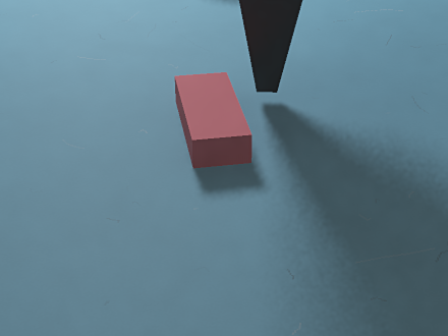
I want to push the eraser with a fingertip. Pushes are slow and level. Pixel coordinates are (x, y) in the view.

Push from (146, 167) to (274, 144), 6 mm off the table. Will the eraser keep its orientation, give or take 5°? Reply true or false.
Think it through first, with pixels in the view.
In the view, it goes mostly right.
The center of mass is at (210, 116).
The push's line passes below the center of mass.
Pushing right, below the center of mass, turns it counterclockwise.
Answer: false
